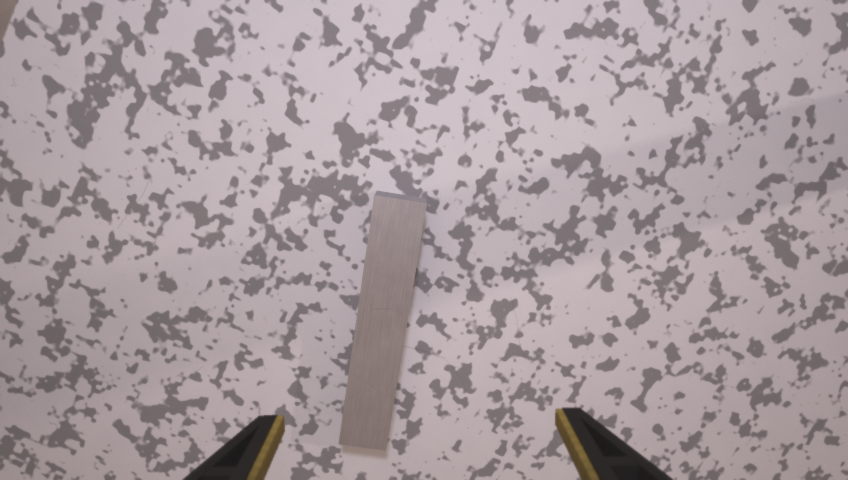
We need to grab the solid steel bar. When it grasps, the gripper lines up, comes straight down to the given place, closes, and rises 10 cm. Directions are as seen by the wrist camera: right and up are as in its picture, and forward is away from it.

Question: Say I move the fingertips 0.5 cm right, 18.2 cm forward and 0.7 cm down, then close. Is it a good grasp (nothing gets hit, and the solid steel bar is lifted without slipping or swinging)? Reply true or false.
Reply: false
